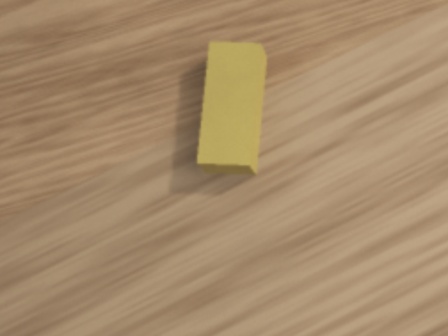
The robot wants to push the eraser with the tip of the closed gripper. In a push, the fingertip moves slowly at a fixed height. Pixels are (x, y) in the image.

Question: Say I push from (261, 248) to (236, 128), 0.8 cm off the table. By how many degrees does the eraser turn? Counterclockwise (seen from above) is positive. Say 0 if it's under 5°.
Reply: 0
